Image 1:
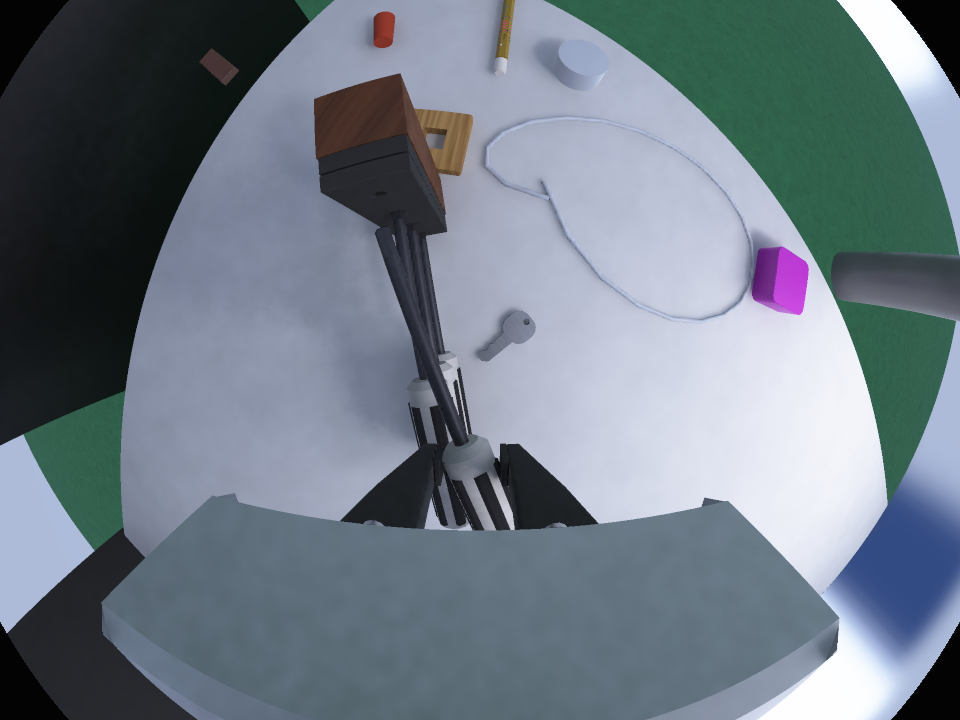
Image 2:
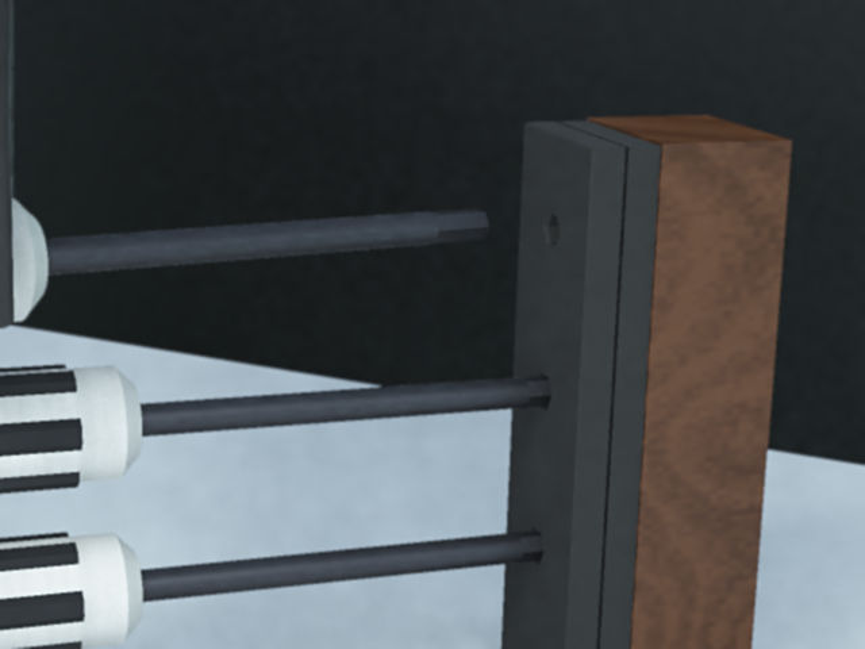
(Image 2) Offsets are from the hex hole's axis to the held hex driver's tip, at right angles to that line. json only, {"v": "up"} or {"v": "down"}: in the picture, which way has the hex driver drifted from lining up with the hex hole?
{"v": "up"}

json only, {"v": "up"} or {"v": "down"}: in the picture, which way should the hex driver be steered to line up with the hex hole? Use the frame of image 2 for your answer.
{"v": "down"}

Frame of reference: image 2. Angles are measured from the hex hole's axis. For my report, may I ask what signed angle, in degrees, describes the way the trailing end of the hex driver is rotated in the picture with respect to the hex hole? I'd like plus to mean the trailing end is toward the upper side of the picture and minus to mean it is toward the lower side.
-2°

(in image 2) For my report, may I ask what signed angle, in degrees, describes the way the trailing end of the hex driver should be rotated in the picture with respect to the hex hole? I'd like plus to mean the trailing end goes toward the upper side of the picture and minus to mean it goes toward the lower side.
+2°

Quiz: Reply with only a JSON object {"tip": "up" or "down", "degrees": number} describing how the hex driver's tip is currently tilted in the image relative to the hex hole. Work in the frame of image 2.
{"tip": "up", "degrees": 2}

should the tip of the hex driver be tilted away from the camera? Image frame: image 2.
no
